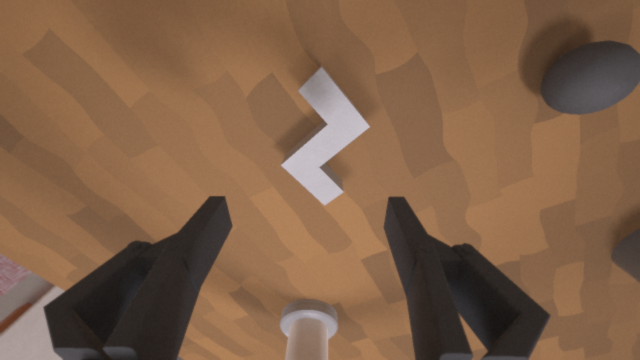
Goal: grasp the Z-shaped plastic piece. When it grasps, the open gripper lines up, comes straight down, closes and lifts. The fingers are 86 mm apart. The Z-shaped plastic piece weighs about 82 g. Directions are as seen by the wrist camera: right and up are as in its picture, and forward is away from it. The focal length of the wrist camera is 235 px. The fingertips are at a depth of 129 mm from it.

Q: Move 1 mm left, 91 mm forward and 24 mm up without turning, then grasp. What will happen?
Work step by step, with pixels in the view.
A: Open fingertips: (265, 173) and (357, 173)
Their height above the table: 26 mm
Way in: clear.
Between the pads: nothing. They close 2 mm short of it.
Answer: The fingers miss it, and close on air.
